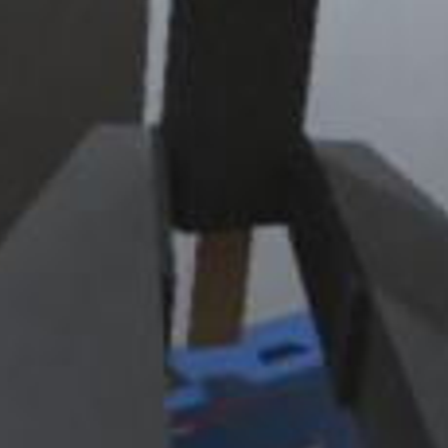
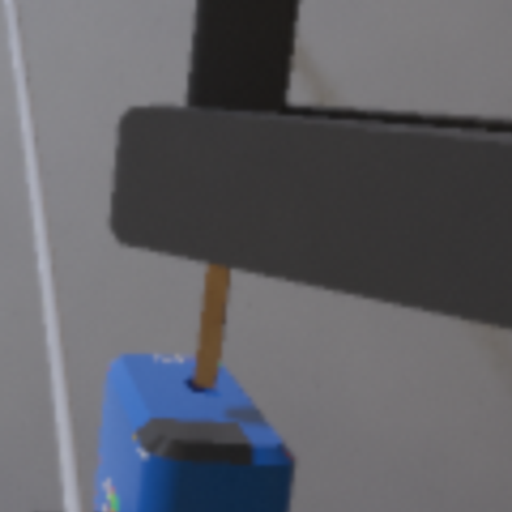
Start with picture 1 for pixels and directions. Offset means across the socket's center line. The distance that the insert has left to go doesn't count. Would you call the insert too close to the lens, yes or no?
Yes
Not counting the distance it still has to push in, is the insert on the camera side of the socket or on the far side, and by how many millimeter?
On the camera side, 5.0 mm.
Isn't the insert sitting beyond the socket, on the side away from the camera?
No
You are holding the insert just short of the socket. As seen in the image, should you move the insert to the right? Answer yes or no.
Yes
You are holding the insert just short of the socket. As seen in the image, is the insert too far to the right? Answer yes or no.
No
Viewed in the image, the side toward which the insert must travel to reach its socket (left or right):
Right
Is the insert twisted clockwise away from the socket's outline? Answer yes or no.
Yes
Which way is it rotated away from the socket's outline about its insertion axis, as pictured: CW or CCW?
CW
